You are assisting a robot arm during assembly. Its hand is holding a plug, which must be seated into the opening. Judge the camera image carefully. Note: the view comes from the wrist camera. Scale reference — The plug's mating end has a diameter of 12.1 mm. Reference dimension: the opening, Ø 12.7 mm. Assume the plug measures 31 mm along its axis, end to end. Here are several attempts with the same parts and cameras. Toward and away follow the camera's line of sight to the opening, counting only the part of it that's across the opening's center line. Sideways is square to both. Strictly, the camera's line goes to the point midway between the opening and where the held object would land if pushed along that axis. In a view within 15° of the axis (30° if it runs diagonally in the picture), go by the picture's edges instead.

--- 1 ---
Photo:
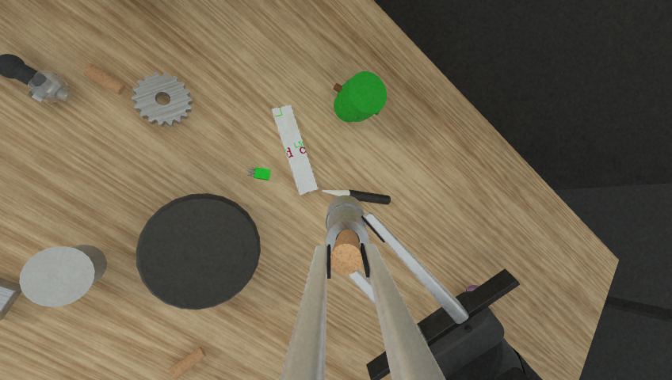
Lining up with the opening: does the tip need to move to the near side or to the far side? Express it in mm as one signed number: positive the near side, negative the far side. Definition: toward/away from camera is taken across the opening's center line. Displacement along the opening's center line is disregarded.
-4

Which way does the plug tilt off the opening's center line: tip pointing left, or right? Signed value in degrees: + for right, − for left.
2

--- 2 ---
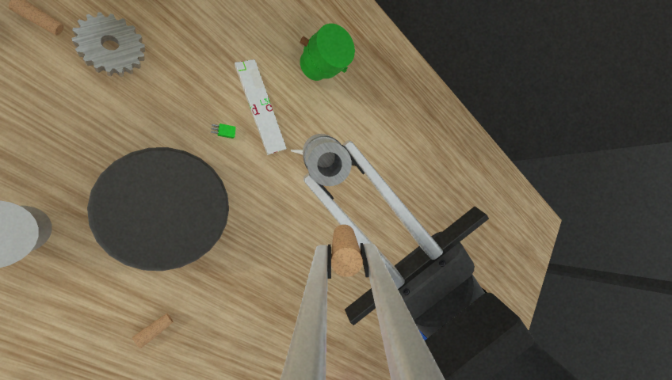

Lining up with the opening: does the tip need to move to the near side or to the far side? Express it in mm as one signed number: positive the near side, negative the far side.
33

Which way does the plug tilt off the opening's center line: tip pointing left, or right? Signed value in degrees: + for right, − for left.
6

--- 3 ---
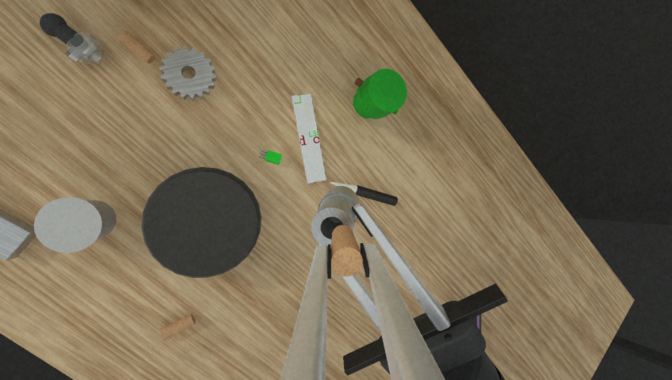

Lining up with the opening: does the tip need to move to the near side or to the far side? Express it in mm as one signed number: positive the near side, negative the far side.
-2

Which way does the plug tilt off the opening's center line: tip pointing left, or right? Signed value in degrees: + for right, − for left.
-8

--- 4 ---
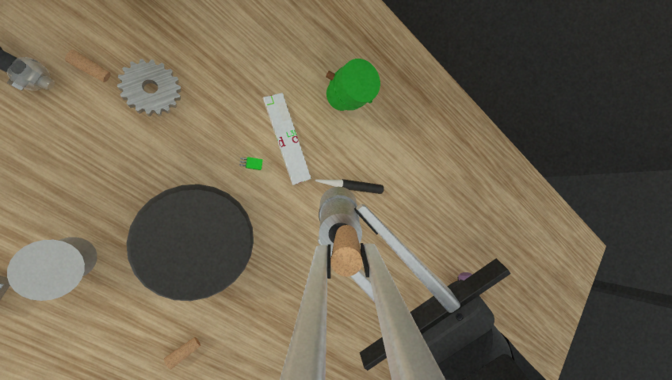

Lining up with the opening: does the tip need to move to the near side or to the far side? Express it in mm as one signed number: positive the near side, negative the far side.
-2

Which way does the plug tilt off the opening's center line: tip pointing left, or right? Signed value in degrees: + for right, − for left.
3

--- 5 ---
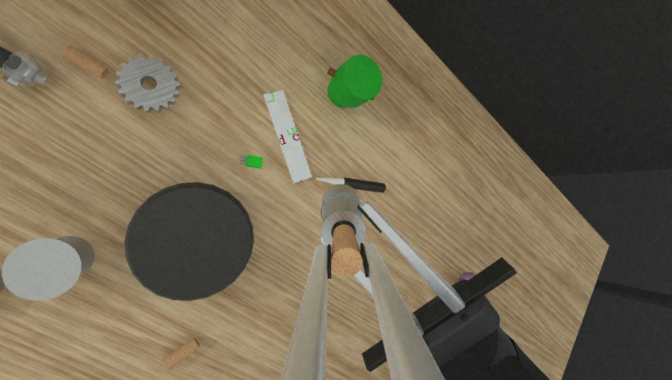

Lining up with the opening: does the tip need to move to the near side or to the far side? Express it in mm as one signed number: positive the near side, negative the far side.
0

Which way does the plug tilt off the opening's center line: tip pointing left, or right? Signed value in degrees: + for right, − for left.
0

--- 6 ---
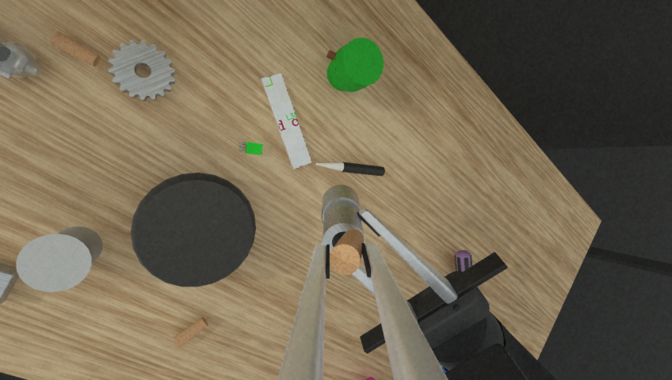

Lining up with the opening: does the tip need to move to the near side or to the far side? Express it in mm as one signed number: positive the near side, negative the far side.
-6

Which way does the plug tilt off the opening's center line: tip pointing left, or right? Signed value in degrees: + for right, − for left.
9
